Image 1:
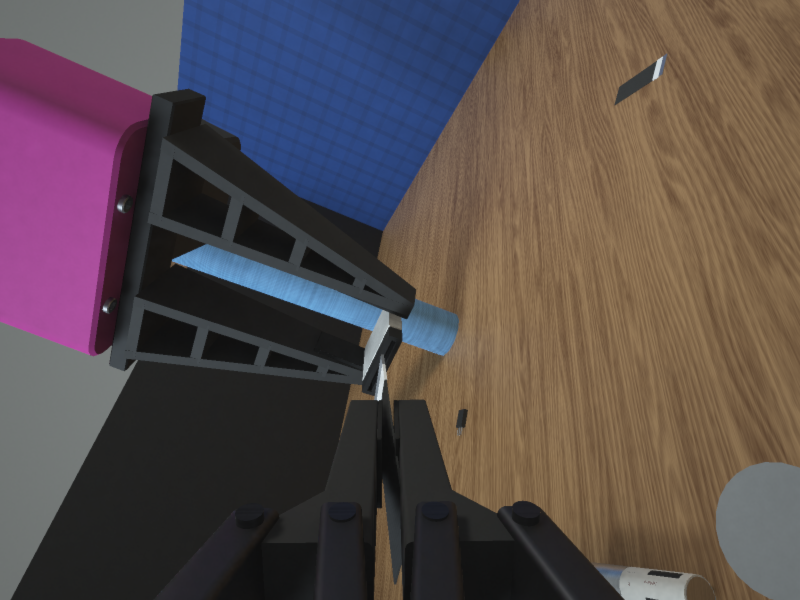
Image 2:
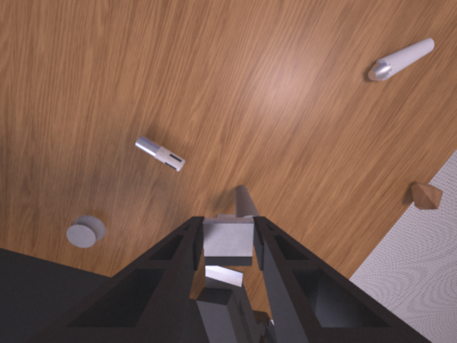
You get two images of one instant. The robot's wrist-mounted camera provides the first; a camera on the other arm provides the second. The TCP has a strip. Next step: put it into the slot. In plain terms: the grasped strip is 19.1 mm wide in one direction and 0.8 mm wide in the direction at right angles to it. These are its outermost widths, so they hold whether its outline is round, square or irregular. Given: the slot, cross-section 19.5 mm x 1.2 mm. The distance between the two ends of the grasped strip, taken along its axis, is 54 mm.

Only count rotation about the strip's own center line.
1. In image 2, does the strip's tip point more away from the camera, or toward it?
Toward
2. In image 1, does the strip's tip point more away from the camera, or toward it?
Away
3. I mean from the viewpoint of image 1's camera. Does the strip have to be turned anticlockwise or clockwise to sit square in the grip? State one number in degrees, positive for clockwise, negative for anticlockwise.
-7
